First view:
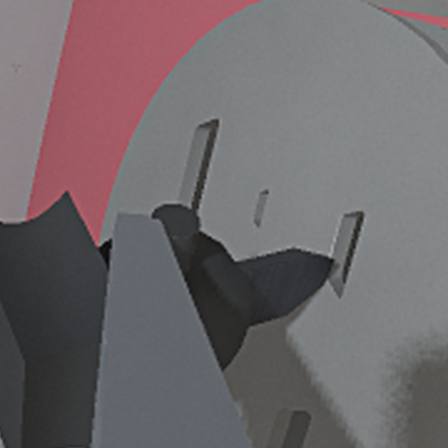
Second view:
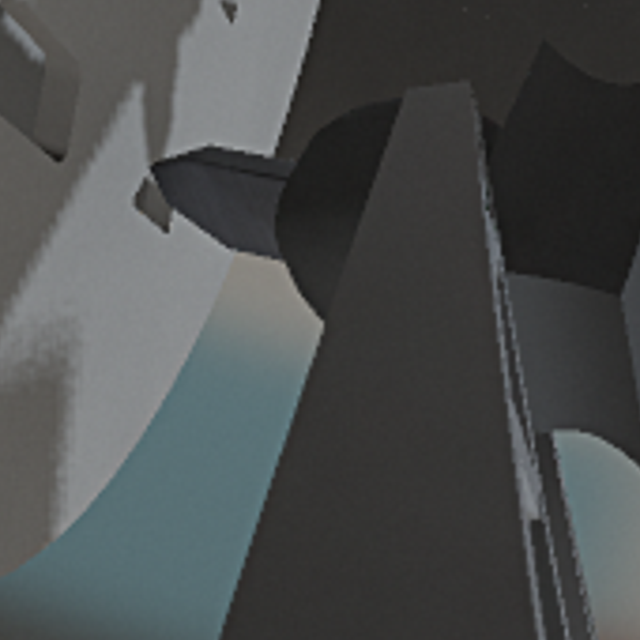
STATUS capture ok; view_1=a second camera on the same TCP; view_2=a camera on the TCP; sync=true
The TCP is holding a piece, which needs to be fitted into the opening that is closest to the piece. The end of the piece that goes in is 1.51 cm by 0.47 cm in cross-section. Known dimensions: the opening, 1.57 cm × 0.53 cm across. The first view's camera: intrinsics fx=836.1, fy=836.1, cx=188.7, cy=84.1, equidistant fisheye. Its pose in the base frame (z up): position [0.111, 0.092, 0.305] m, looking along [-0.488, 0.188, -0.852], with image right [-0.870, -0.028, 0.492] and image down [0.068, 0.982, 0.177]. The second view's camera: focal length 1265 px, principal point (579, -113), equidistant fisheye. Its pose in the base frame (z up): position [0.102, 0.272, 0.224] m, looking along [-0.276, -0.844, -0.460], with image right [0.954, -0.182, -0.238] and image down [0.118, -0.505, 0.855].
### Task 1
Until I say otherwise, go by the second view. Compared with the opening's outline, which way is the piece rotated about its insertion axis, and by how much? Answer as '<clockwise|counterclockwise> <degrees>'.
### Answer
clockwise 24
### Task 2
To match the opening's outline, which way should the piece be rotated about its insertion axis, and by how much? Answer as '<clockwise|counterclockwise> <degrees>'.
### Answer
counterclockwise 24
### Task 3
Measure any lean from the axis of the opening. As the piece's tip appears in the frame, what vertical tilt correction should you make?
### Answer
Tip tilted up
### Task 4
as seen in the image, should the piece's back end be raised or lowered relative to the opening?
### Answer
it should be lowered.
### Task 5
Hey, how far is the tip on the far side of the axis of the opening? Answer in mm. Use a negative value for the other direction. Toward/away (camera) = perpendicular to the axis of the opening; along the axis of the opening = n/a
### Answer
-3.7
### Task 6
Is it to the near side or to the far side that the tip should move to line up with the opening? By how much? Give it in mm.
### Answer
3.7 mm to the far side
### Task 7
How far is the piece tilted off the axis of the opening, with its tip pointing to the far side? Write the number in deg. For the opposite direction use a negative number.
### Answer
+16
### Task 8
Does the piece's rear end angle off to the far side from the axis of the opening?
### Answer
no
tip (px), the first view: (326, 269)
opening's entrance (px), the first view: (342, 251)
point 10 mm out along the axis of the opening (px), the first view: (298, 248)
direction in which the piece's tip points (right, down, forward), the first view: [0.89, -0.11, 0.45]
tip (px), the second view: (163, 180)
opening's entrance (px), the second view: (158, 198)
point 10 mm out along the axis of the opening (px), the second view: (237, 223)
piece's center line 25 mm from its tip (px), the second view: (355, 220)
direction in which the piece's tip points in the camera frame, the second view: [-0.95, -0.07, 0.30]
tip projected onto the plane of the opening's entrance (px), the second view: (154, 177)
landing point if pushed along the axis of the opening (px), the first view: (331, 269)
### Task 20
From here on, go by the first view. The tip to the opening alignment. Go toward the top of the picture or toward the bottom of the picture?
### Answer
up
